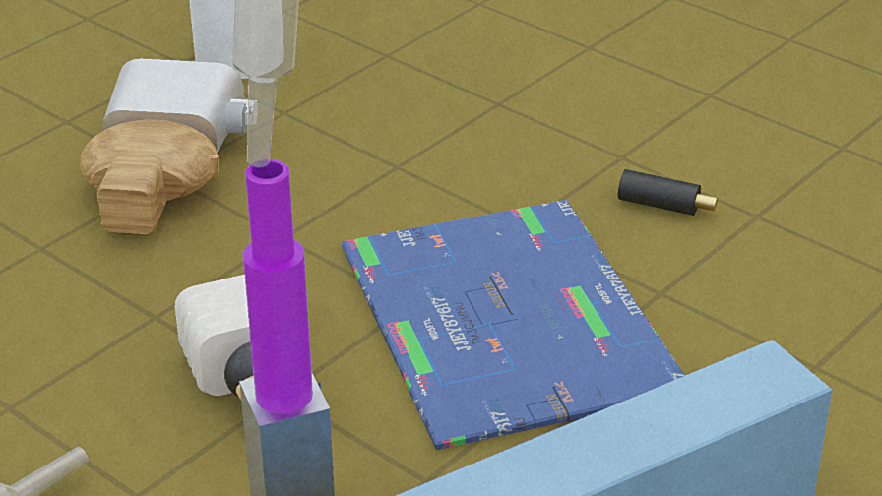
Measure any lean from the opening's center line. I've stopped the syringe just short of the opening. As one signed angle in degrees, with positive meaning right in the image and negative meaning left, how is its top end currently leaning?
6°
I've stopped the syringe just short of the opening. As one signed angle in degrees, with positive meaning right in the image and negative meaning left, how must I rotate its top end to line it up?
-6°
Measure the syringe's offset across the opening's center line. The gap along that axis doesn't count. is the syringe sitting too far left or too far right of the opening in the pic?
too far left
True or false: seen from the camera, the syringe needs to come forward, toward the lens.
True
